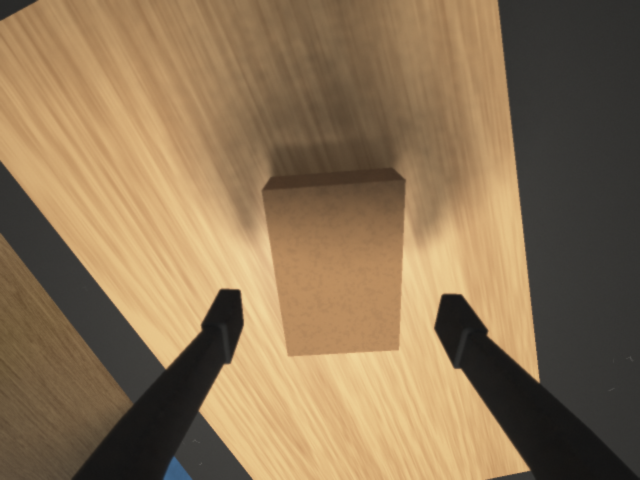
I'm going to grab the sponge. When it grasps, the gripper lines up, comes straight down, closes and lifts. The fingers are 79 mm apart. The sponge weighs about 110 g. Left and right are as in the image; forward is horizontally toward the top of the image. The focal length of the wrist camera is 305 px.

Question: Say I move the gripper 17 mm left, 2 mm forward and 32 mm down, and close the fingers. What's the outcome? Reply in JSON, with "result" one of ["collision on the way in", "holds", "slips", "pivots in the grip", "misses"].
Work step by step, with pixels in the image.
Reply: Open fingertips: (224, 264) and (382, 267)
Their height above the table: 15 mm
Way in: a finger hits the sponge at (385, 293).
Answer: {"result": "collision on the way in"}

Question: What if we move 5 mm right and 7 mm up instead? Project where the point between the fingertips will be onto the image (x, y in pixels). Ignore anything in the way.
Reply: (355, 321)

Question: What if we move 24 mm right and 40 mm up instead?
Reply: (432, 396)

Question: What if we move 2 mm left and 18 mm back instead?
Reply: (335, 343)
